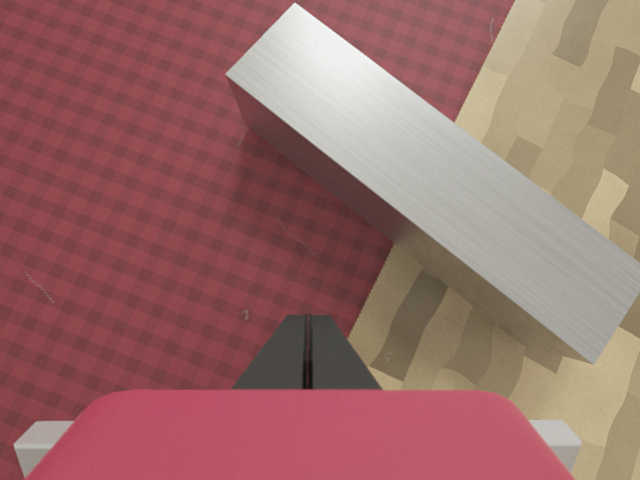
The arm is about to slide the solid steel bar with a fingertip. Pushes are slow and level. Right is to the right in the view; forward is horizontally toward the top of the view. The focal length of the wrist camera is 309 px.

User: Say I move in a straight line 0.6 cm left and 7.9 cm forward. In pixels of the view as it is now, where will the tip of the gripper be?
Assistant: (294, 119)

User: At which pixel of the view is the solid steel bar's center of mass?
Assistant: (416, 186)

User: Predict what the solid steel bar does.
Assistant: It slides, and turns clockwise by about 15° (seen from above).
